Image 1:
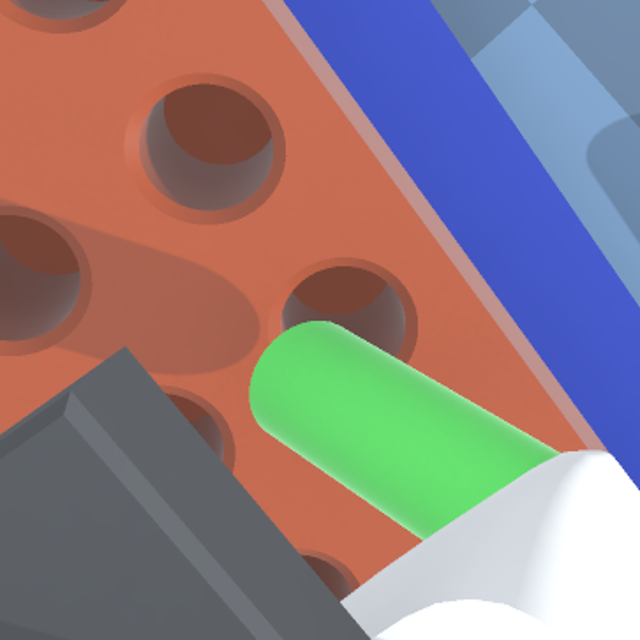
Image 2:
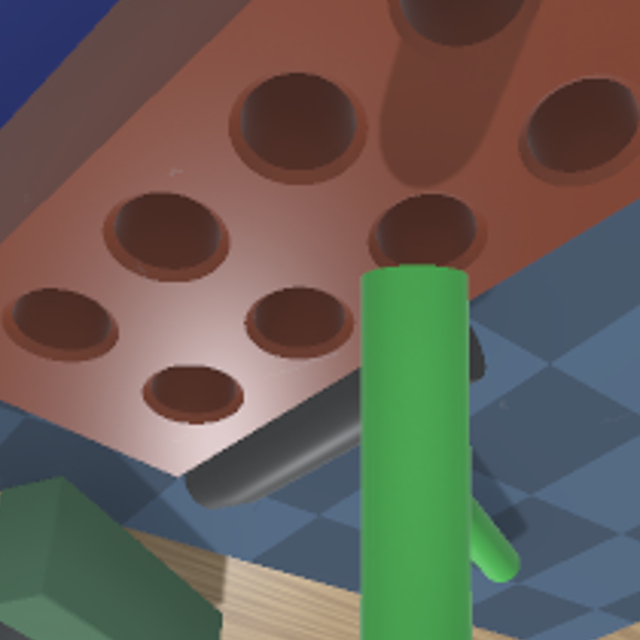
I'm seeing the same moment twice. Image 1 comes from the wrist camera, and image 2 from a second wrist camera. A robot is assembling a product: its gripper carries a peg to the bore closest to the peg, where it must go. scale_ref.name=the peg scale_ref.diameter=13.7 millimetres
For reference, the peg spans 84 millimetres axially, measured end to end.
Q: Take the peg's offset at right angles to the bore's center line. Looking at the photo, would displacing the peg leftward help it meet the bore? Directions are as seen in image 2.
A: No
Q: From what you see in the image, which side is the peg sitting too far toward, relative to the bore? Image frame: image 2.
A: The left
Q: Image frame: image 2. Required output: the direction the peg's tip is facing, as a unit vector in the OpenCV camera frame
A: [0.00, -0.99, 0.11]
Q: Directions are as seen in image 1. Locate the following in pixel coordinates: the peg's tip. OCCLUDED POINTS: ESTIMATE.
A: [306, 380]
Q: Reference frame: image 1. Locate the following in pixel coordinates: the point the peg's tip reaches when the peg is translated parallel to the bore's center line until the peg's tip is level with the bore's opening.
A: [306, 351]
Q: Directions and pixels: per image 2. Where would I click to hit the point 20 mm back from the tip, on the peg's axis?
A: [415, 432]
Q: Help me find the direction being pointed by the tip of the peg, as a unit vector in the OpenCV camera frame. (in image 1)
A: [-0.72, -0.30, 0.63]
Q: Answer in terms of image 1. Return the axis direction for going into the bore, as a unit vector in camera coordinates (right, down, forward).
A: [-0.26, -0.23, 0.94]
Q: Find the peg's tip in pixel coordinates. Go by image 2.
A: [414, 277]
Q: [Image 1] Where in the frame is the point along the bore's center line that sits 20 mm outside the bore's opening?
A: [348, 379]
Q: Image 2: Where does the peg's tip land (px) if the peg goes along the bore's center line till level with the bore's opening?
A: [406, 219]
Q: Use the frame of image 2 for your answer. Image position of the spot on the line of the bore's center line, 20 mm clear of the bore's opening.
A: [445, 348]
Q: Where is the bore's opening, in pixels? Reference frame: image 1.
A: [344, 328]
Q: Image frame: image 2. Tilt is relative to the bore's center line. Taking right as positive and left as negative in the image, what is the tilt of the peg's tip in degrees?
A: 8°
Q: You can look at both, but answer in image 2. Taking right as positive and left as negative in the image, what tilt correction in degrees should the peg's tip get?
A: -8°
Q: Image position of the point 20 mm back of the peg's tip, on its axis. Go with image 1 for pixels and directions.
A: [414, 449]
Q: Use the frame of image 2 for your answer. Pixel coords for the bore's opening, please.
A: [427, 239]
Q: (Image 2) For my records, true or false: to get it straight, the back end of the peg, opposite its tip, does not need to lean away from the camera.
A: True
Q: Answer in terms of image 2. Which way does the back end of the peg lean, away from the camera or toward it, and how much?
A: Away from the camera, 32 degrees.
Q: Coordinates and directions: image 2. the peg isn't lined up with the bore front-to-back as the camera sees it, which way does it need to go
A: back, away from the camera
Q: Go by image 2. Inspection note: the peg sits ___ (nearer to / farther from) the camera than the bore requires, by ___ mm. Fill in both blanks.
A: Nearer to, 4 mm
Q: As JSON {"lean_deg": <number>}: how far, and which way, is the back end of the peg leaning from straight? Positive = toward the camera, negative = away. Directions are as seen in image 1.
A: {"lean_deg": -9}
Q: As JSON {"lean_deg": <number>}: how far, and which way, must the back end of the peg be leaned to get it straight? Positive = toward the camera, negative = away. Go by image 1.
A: {"lean_deg": 9}
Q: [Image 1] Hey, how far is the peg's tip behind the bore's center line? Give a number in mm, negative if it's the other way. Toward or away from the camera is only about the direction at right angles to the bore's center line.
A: 3
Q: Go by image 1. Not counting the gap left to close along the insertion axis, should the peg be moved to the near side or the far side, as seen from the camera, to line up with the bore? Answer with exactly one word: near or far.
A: near
